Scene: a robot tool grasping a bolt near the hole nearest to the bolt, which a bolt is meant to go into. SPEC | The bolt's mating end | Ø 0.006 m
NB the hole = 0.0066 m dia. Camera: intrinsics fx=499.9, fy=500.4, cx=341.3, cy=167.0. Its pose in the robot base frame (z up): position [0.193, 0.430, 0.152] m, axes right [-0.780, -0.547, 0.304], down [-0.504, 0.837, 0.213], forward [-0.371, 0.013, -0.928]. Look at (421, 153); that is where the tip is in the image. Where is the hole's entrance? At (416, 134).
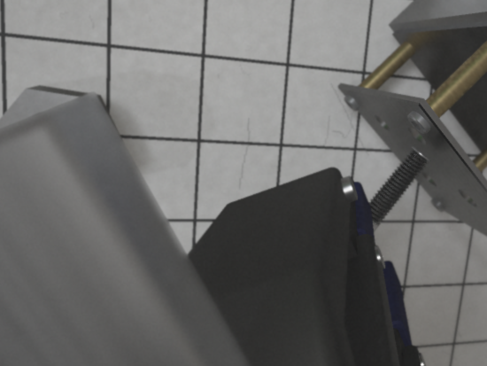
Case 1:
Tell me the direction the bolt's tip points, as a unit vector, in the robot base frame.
[-0.02, -0.99, 0.15]
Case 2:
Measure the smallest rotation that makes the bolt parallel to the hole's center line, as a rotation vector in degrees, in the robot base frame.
[8, -2, -12]
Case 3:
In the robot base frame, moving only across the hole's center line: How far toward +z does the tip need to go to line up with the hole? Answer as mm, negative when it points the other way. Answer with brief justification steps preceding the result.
Move toward the bottom of the picture ≈ -4.2 mm, along [-0.88, 0.21, 0.43]
Move away from the viewer ≈ -0.3 mm, along [-0.42, 0.10, -0.90]
z: -4.2 × 0.43 + -0.3 × -0.9 = -1.5 mm
Answer: -1.5
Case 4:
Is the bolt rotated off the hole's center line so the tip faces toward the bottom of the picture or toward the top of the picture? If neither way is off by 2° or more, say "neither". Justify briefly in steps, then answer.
Tip at (421, 153)
10 mm back along its center line: (396, 185)
If it were straight, that would be at (393, 181)
The difference has a component of 5.0 px toward the bottom of the picture
At about 4.08 px/mm, that's 5.0 / 4.08 = 1.2 mm
Its rear end leans asin(1.2 / 10) = 7° that way, so its tip points toward the top of the picture
Answer: up
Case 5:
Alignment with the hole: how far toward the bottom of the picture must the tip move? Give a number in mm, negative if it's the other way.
-4.2
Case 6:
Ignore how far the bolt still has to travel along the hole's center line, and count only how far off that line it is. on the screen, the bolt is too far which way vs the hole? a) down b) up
a
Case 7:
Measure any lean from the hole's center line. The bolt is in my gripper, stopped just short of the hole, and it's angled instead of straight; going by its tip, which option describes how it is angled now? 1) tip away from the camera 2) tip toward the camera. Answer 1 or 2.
2
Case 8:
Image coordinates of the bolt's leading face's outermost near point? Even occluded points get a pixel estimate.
(422, 154)
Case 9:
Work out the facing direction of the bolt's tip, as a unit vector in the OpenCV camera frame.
[0.61, -0.78, -0.14]
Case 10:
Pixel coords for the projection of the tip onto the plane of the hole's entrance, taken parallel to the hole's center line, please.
(428, 147)
